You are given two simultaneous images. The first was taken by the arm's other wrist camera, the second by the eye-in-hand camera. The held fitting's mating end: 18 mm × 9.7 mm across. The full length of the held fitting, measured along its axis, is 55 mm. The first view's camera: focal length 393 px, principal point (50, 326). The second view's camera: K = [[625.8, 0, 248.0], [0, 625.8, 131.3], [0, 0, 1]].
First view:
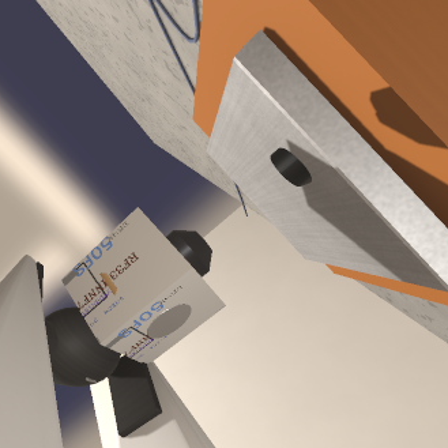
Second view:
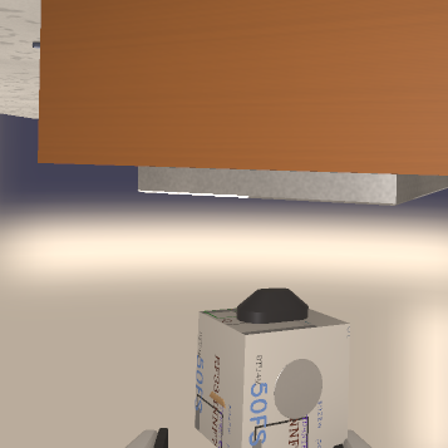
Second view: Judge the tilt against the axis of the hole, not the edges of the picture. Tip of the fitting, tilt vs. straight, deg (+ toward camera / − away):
-2°

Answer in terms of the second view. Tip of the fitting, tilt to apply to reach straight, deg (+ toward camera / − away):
2°

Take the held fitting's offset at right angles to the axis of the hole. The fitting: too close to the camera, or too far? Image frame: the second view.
Too far

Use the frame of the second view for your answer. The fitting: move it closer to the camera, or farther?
Closer

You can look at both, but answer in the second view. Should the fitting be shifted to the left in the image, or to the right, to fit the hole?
It should be shifted to the left.
